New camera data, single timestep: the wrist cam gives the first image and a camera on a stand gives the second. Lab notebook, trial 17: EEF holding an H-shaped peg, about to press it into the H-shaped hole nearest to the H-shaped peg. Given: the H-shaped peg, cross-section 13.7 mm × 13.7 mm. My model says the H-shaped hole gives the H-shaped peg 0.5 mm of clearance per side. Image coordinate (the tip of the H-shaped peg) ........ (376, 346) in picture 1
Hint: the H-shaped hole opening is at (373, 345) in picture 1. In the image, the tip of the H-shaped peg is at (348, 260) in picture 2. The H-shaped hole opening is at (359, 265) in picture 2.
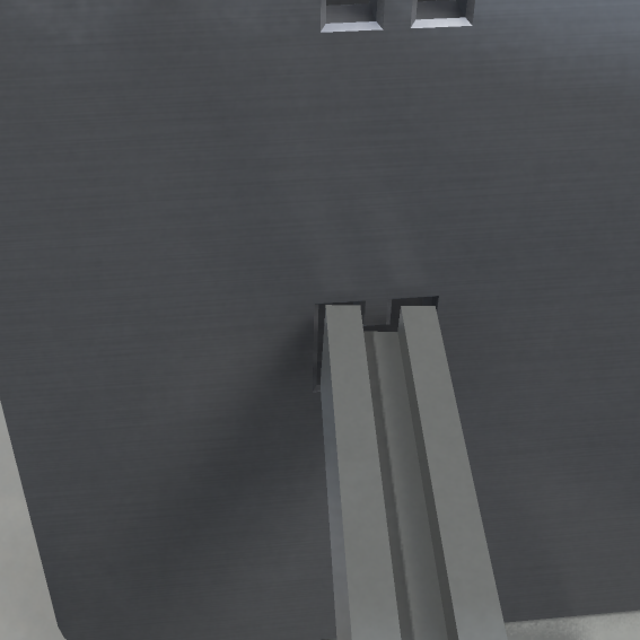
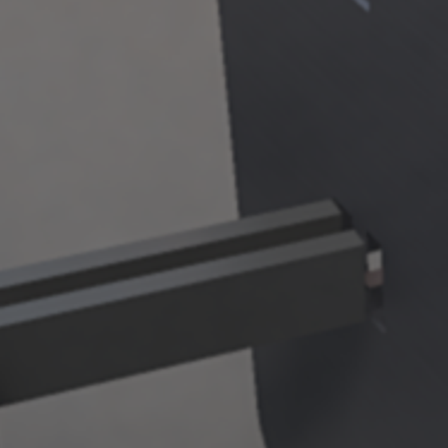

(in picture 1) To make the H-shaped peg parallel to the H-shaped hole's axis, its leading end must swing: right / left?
left
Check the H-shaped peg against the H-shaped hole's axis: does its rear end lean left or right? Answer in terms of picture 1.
left
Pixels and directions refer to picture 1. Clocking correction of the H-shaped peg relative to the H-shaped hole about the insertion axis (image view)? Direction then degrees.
CCW 2 deg
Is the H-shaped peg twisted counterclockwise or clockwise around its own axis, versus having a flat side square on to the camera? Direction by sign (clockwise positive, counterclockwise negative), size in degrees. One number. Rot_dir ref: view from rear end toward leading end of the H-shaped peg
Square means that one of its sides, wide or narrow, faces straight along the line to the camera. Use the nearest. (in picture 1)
10
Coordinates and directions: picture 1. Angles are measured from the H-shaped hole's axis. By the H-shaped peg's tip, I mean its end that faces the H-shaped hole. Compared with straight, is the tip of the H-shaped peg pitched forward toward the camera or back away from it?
The tip is pitched back away from the camera.
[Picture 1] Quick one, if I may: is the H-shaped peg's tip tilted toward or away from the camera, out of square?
Away
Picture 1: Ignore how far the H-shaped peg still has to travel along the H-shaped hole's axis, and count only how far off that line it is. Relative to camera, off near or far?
Near
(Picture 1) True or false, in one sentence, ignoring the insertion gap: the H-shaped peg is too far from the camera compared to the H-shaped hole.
False, it is not too far from the camera.
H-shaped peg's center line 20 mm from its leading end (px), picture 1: (392, 467)
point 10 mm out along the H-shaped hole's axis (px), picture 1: (387, 402)
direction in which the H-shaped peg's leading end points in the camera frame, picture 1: [-0.02, -0.59, 0.81]
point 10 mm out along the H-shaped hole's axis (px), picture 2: (300, 283)
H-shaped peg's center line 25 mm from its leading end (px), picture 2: (192, 295)
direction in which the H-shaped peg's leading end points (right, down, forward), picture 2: [0.91, -0.25, 0.32]
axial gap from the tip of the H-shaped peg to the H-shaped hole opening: 2 mm
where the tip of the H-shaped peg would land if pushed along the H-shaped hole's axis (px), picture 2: (358, 257)
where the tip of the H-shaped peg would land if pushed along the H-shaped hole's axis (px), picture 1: (373, 337)
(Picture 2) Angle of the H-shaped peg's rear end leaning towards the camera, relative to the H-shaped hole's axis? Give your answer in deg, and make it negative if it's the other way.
-3
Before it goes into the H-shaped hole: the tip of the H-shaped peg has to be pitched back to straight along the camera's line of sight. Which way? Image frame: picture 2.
Away from the lens
